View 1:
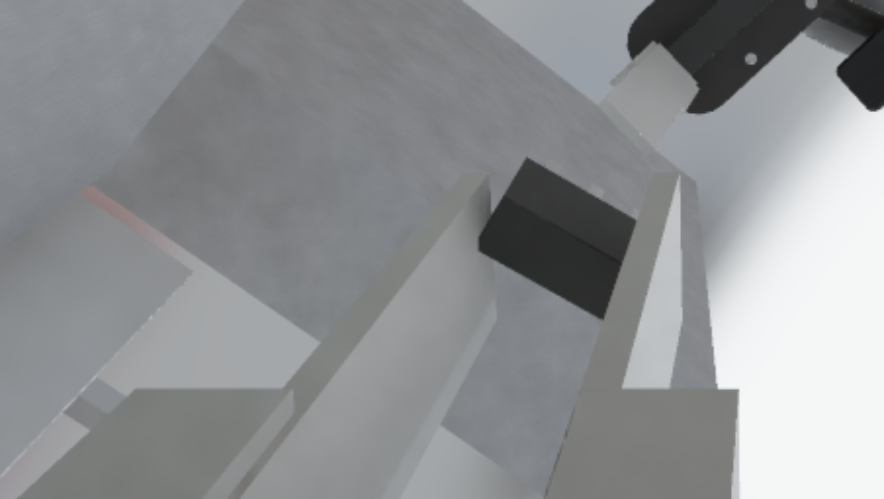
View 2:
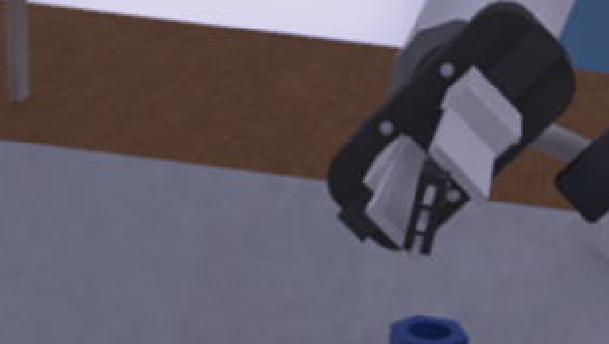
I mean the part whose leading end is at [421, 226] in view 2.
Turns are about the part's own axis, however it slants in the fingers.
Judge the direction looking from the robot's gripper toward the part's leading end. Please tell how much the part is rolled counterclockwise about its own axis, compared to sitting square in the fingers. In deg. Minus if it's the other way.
-31.9
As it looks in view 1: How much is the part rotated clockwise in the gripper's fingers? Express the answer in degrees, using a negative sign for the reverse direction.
31.9
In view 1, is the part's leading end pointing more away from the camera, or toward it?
Away
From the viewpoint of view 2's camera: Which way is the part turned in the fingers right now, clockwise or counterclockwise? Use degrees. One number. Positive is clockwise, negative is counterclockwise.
-31.9
